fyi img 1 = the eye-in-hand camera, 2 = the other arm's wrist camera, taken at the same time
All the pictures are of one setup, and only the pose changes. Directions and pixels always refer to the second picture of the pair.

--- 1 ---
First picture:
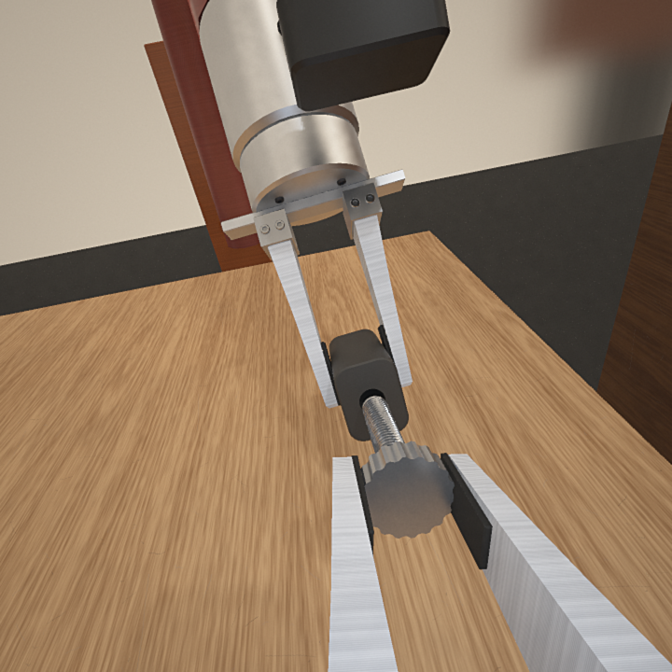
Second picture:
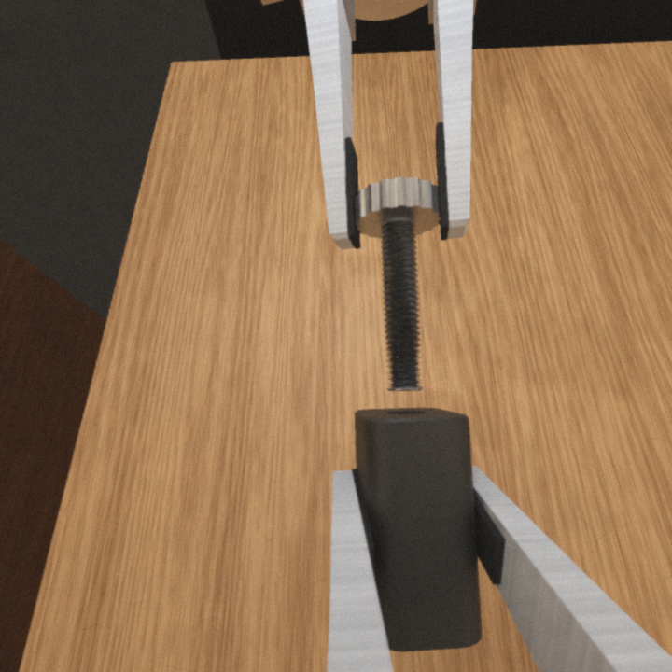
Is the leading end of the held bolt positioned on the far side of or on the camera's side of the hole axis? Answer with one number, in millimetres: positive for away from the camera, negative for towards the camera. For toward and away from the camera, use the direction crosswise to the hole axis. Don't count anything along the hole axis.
0
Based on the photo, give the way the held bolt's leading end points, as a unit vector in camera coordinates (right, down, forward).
[0.02, 0.99, -0.11]

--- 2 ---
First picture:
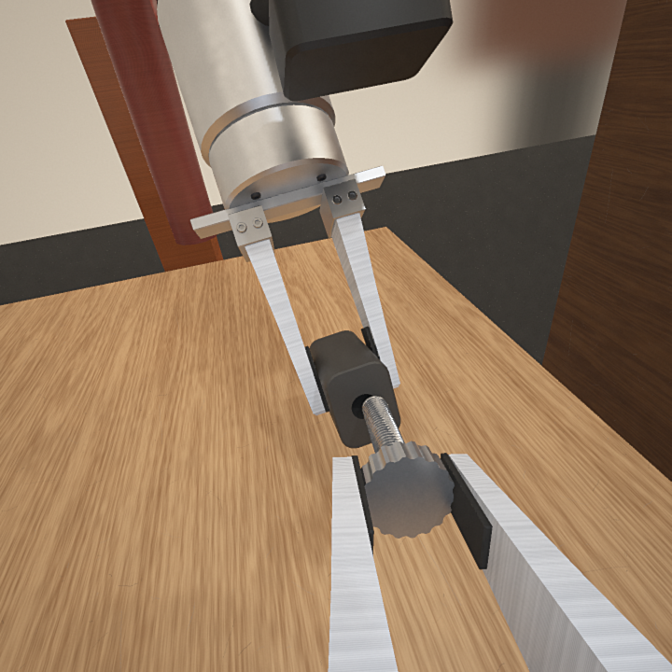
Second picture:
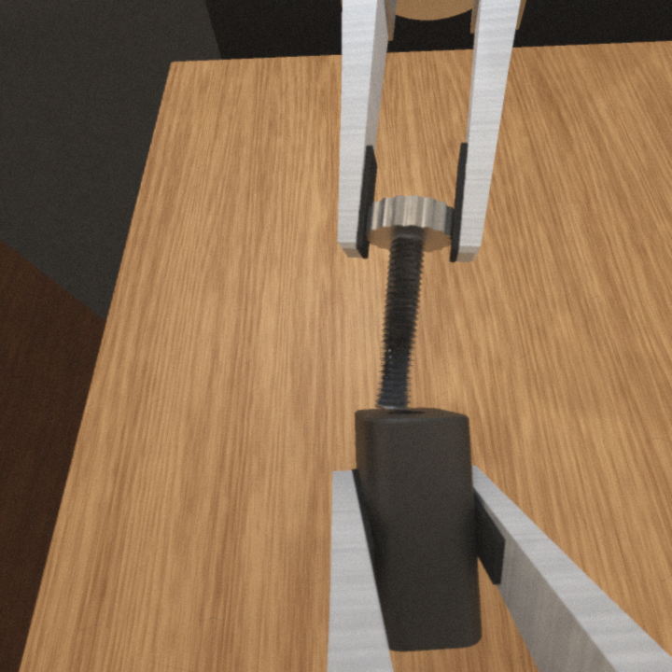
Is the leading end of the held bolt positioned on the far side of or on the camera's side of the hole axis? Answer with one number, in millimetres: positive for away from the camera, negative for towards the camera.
0
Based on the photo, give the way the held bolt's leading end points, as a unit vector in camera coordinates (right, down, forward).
[-0.11, 0.99, -0.07]

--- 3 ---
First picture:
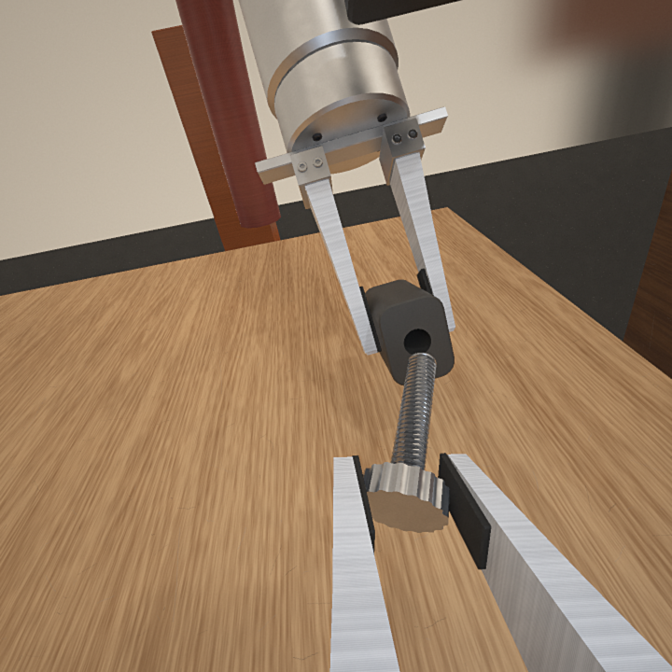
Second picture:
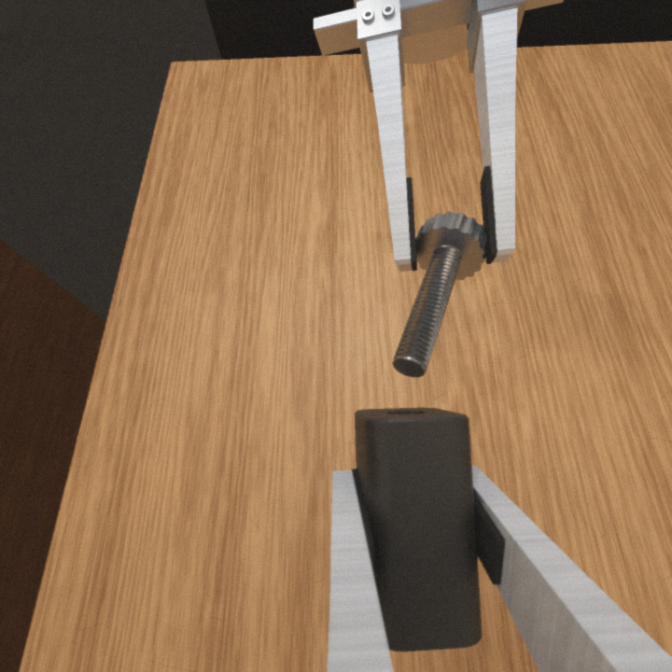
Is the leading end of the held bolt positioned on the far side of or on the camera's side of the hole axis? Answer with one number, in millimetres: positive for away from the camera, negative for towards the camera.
4
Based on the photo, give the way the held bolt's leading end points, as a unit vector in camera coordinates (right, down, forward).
[-0.38, 0.78, -0.50]

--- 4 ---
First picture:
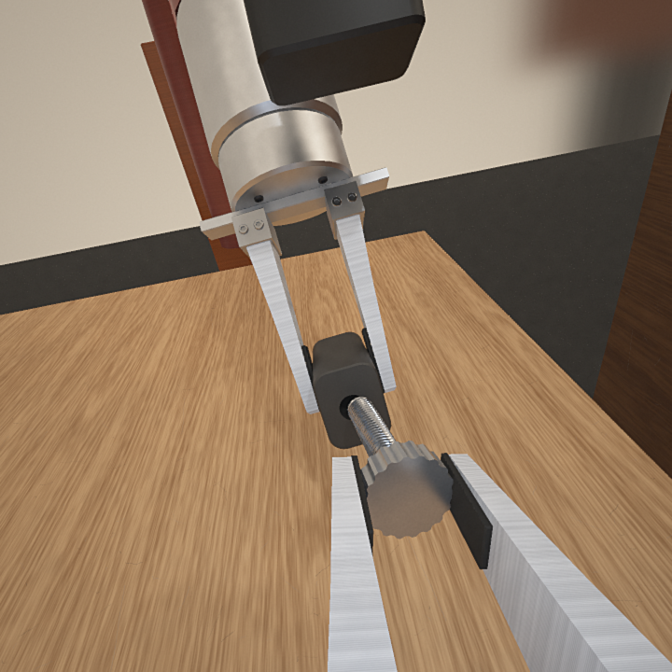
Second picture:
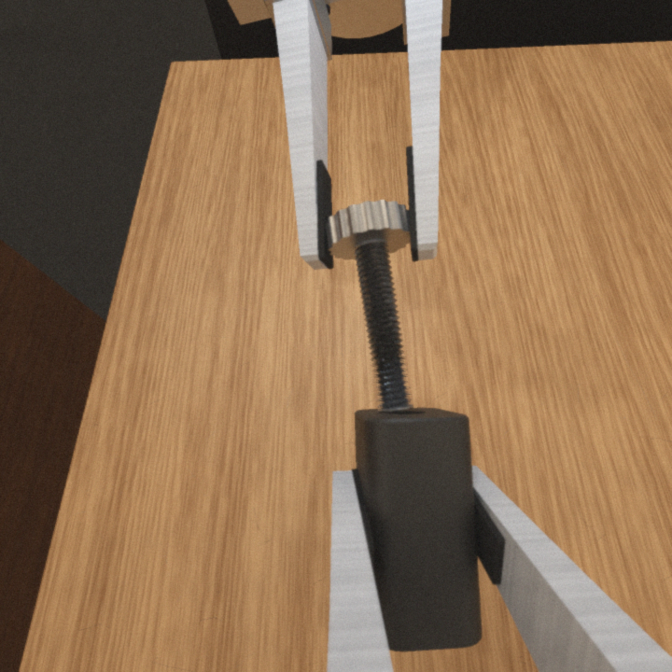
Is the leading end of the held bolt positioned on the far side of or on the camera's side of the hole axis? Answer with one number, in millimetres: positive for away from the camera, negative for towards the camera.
0
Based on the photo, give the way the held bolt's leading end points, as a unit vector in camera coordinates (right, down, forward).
[0.14, 0.98, -0.13]
